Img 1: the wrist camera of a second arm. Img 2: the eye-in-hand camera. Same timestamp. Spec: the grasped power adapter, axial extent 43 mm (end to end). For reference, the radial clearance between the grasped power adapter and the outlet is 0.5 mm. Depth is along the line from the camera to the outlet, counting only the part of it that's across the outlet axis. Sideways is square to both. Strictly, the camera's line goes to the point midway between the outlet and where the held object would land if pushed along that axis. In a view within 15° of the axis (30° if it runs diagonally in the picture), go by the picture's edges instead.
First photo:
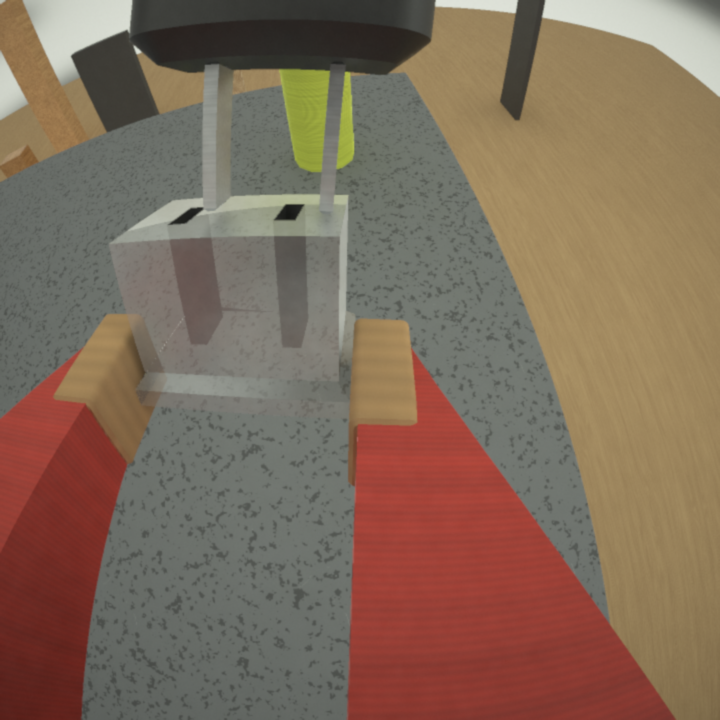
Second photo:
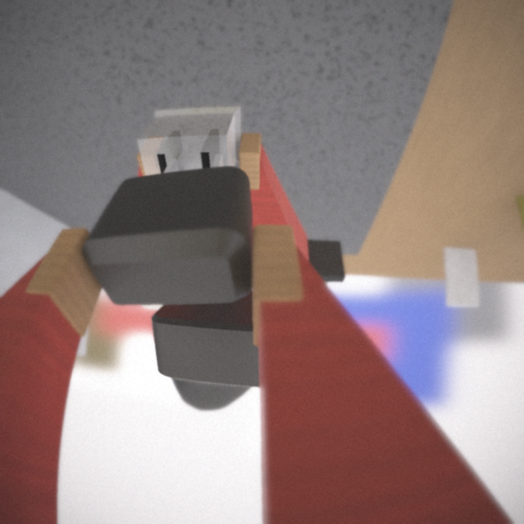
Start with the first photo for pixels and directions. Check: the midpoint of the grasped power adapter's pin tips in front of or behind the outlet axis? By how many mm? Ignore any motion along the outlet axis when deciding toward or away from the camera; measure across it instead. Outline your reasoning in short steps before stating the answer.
The first photo: tip at x=271, y=206, outlet at x=237, y=212
The second photo: tip at x=197, y=165, outlet at x=183, y=164
Let g be the gap along the axis, d the offset away from the first photo's camera, and s the offset to the right in the first photo
s ≈ 4.0 mm
In the first photo it looks 0.3 mm out along the axis: 0.97 g + 0.26 d - 0.01 s = 0.3
In the second photo it looks 3.7 mm across the axis (right is positive): -0.73 d + 0.68 s = 3.7
Solving: g = 0.7 mm, d = -1.3 mm
So: In front, 1.3 mm

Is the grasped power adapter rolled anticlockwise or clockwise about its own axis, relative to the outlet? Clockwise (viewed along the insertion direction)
Anticlockwise

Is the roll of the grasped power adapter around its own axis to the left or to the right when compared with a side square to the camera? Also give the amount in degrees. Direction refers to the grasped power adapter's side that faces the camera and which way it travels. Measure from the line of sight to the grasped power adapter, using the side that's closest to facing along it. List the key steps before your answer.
Across its tip, its midline runs from x=211, y=206 to x=333, y=208
Square to the camera, that would run from x=209, y=207 to x=332, y=207
So it's rolled about 8° to the left
So: Left, 8 degrees

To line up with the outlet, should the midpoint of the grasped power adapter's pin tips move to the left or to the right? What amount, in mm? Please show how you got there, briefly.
Tip at x=271, y=206, outlet at x=237, y=212
Gap along the axis ≈ 0.7 mm
Pushed straight in, it lands at x=271, y=212
Its miss has a component of 34.2 px to the right
Scale that way ≈ 8.58 px/mm
Offset = 34.2 / 8.58 = 4.0 mm
So: Left, 4.0 mm

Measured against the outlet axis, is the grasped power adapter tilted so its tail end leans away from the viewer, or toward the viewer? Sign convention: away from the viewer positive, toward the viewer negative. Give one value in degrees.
2

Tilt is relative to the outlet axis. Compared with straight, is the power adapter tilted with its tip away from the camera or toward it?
It's tilted with its tip toward the camera.

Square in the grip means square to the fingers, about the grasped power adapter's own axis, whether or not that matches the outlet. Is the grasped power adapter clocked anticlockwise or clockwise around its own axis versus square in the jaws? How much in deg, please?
Anticlockwise, 5 degrees

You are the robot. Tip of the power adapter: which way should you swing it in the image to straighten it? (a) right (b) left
a

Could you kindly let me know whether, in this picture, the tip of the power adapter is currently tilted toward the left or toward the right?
The tip is tilted toward the left.
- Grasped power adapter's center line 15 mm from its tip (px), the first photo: x=277, y=76
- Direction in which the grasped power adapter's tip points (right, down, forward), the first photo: [-0.09, 0.83, 0.55]
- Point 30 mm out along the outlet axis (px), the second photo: x=150, y=237
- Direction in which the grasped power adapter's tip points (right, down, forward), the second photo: [-0.03, -0.71, 0.70]
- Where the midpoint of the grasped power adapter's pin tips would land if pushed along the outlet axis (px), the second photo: x=198, y=164
